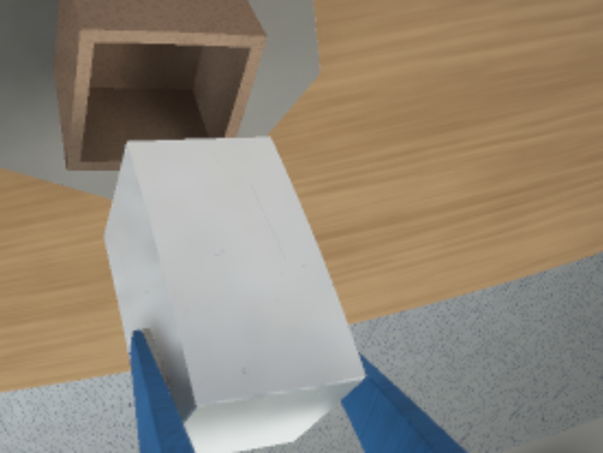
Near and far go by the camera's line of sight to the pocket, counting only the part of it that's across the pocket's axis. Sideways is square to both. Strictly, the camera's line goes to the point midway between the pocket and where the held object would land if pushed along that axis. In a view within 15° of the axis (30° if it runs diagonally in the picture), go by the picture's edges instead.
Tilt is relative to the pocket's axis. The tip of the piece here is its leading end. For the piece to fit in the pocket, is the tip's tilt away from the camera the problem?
No
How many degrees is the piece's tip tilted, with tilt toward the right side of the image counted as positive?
-3°
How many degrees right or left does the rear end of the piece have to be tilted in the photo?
3° left.
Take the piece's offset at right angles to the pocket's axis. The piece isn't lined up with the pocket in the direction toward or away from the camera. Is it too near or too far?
Too far
